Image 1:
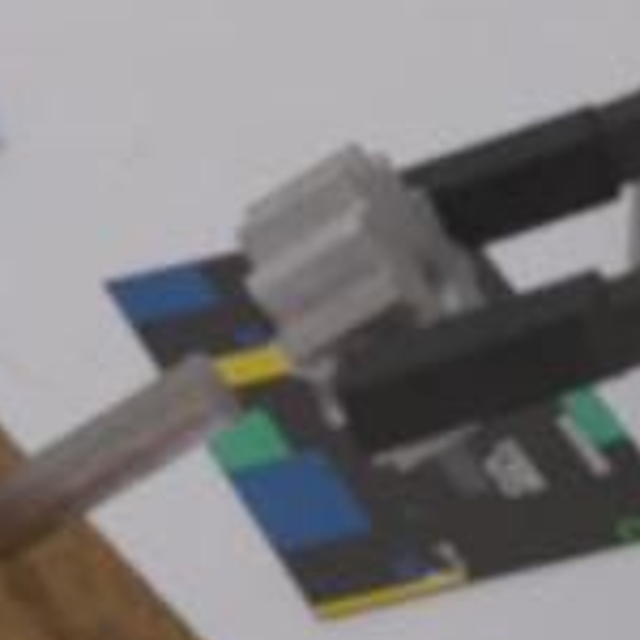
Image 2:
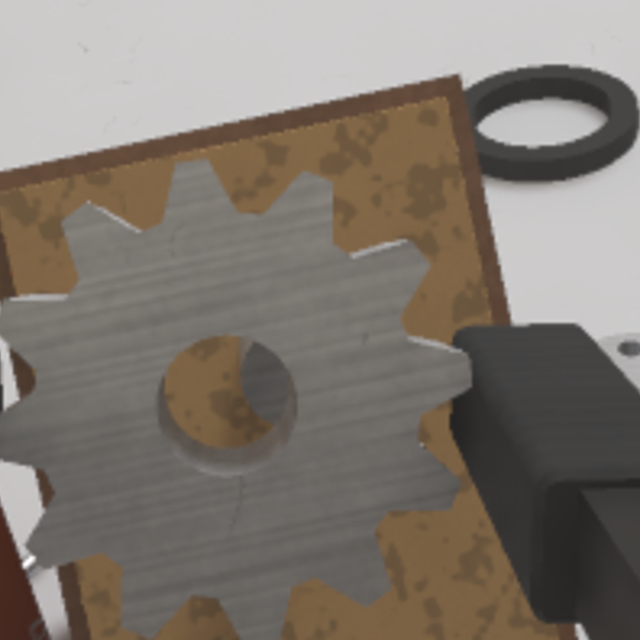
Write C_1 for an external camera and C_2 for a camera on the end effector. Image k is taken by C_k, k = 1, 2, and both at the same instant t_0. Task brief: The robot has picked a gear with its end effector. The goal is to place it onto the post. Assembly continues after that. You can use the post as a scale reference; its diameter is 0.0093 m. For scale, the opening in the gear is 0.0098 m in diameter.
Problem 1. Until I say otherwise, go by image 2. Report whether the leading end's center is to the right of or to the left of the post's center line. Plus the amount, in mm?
5.9 mm left

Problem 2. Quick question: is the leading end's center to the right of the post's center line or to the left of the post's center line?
left

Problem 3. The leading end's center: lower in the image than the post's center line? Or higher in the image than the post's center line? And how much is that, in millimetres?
0.5 mm higher

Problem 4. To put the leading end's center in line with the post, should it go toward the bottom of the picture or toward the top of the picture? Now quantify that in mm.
0.5 mm down
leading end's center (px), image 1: (324, 338)
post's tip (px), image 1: (217, 388)
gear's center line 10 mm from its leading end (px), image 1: (399, 293)
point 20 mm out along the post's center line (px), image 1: (362, 300)
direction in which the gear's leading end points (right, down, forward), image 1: [-0.76, 0.51, 0.39]
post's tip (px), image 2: (292, 376)
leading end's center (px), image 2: (226, 386)
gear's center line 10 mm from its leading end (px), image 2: (227, 399)
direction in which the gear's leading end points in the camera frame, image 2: [0.00, -0.03, 1.00]
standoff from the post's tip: 15.6 mm
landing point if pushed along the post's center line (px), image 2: (226, 371)
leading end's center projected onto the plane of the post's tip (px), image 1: (210, 407)
